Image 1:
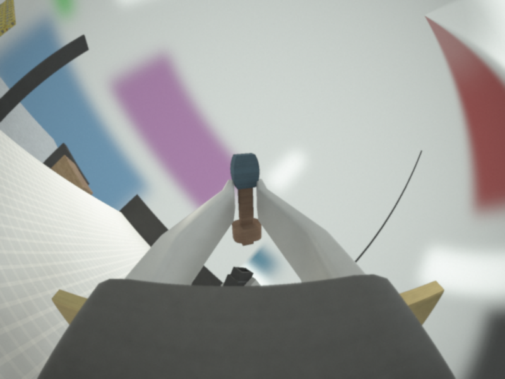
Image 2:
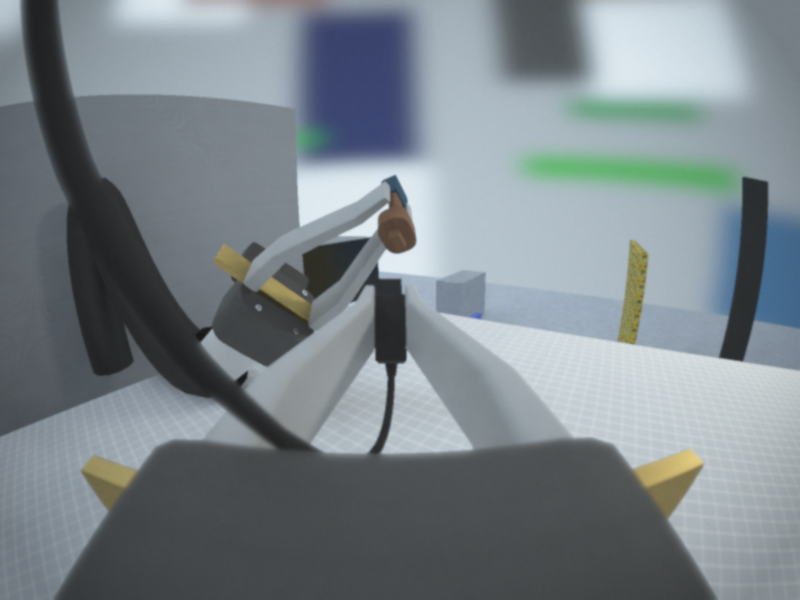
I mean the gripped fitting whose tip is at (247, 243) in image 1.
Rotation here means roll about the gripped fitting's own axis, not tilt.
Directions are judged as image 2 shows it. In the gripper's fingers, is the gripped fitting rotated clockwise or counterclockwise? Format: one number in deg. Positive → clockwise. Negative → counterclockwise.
17
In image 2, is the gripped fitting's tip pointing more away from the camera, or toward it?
toward
